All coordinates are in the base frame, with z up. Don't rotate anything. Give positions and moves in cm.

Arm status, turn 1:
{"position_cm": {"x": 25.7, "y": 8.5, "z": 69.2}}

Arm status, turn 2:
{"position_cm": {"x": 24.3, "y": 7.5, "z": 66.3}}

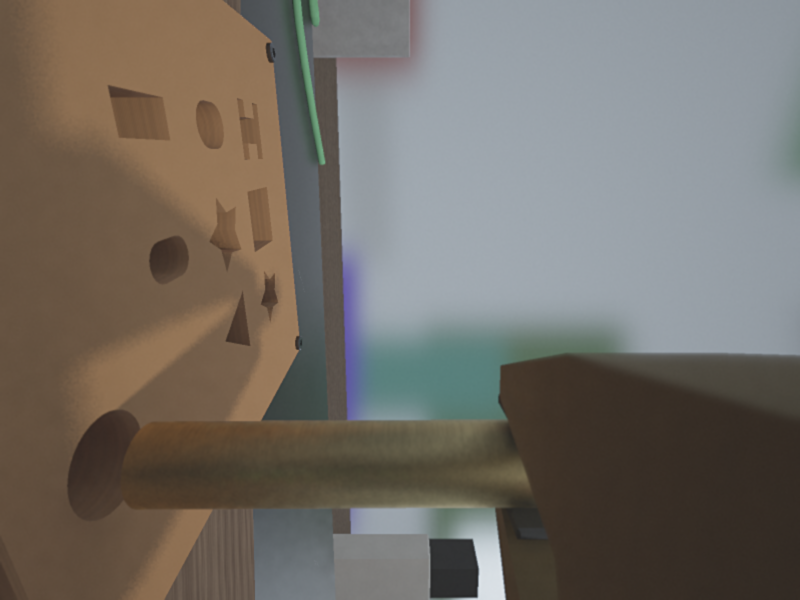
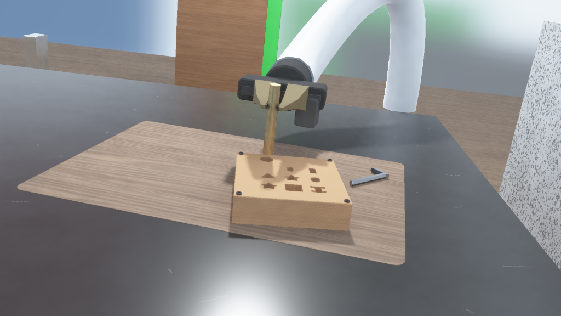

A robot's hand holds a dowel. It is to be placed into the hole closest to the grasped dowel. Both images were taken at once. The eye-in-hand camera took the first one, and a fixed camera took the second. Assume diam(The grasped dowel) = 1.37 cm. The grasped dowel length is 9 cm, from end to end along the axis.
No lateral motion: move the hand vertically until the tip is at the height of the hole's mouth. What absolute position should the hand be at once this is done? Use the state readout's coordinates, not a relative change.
{"x": 24.3, "y": 7.5, "z": 65.5}
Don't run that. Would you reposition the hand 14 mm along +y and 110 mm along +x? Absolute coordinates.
{"x": 35.3, "y": 8.9, "z": 66.3}
